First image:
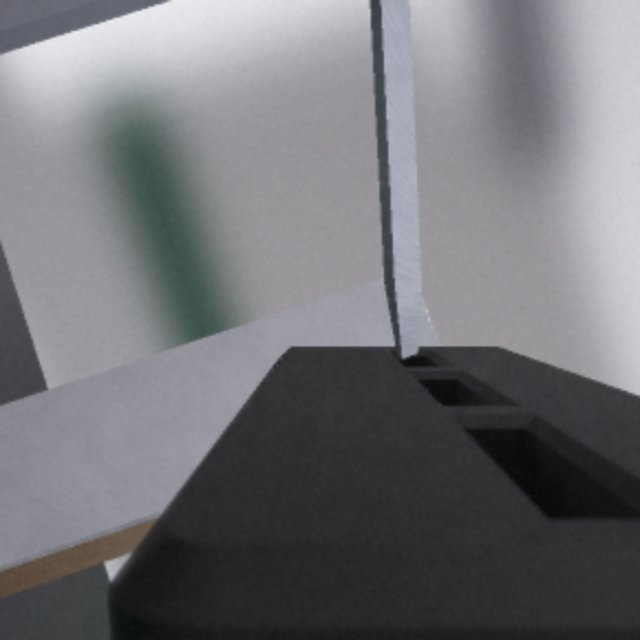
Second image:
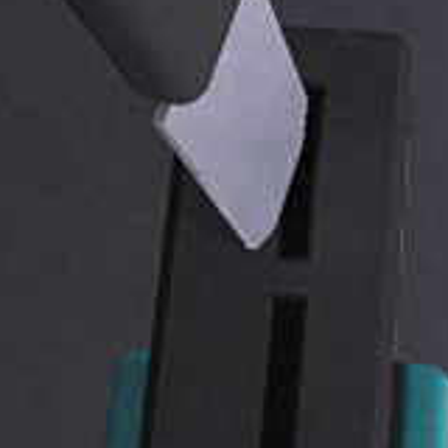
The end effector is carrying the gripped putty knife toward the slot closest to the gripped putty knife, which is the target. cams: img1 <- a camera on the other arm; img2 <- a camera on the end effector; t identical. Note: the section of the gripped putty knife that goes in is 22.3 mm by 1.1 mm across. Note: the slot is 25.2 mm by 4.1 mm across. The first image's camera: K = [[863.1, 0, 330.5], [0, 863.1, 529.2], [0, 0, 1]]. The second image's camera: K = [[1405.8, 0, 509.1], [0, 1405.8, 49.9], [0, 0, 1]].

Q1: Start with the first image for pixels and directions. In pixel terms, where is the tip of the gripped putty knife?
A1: (408, 356)
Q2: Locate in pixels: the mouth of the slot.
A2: (419, 357)
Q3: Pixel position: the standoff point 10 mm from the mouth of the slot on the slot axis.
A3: (421, 270)
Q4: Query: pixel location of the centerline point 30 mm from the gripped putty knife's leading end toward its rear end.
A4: (395, 77)
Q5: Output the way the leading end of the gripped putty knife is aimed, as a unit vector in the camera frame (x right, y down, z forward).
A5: [0.07, 0.97, 0.23]
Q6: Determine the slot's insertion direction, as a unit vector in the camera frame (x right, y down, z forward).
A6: [0.00, 0.96, 0.27]
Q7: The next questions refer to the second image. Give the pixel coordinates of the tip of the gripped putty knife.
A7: (286, 186)
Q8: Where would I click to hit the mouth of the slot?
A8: (299, 170)
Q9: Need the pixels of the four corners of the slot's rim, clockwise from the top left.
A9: (292, 85), (320, 87), (305, 258), (276, 257)
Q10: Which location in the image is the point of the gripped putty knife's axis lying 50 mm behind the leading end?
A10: (224, 70)
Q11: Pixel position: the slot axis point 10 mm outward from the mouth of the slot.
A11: (294, 154)
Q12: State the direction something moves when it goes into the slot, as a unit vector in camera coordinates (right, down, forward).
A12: [-0.08, 0.30, 0.95]
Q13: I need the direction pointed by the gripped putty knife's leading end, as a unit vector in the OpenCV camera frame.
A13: [-0.01, 0.34, 0.94]
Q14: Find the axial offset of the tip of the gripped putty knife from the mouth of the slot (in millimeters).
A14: 0.3 mm
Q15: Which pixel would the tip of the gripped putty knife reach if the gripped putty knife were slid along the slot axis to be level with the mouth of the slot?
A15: (286, 187)
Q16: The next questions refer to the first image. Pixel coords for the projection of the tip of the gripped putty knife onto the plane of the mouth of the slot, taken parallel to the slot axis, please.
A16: (408, 358)
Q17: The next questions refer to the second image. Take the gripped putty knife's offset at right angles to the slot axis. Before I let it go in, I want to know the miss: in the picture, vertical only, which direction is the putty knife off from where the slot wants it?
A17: Down
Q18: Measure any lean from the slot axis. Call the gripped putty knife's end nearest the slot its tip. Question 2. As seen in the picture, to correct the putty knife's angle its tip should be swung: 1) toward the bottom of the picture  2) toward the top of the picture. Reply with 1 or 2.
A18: 2
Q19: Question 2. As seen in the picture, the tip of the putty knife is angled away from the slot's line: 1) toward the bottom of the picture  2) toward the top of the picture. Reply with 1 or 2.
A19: 1
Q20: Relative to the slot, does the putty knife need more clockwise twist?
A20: No.
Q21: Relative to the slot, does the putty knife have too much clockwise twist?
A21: Yes.
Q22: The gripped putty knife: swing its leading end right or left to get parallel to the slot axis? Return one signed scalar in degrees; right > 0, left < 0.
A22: -3.8
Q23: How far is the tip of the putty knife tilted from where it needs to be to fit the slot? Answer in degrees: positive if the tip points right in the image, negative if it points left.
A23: +3.8°
